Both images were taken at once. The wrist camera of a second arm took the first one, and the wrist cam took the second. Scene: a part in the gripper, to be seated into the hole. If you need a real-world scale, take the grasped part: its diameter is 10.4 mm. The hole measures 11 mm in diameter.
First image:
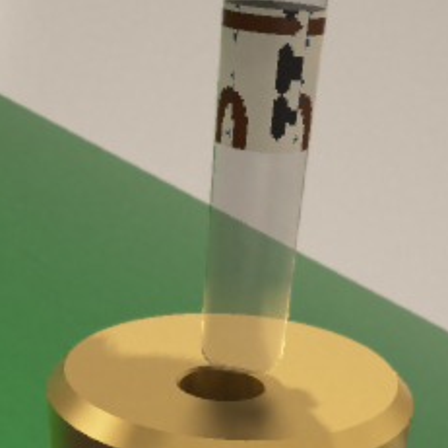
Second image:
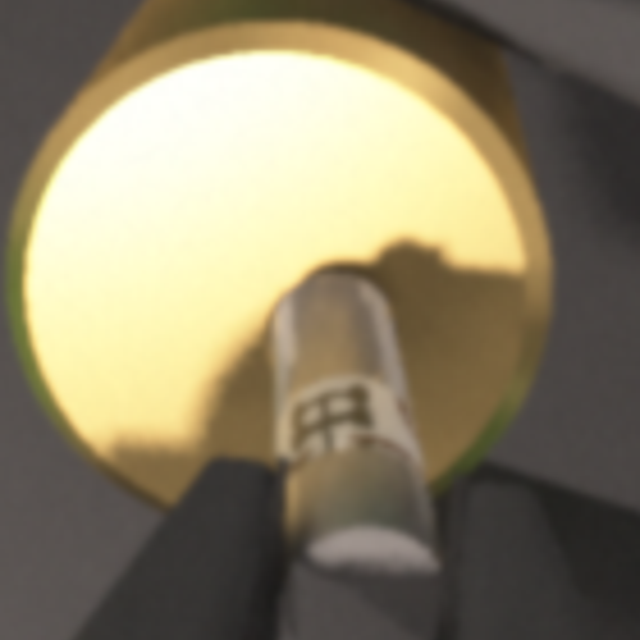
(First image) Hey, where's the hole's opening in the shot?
(222,382)
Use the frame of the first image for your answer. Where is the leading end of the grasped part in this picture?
(240,357)
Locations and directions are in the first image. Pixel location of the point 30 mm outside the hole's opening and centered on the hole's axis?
(236,125)
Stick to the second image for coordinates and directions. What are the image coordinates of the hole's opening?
(330,337)
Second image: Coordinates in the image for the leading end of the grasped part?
(331,325)
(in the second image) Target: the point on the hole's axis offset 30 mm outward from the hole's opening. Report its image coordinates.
(315,474)
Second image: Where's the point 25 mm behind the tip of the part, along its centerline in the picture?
(345,438)
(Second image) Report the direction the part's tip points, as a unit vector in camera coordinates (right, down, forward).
[-0.05, -0.35, 0.94]
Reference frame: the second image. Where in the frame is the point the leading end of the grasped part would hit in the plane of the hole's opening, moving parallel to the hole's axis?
(333,313)
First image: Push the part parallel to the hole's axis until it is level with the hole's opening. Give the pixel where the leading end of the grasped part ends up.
(239,381)
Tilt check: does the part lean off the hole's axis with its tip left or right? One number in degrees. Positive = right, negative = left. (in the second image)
-4.5
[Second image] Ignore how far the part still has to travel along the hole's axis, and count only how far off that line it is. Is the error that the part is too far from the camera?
No
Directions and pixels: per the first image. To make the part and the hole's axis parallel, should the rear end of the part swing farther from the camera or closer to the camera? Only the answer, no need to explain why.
Farther
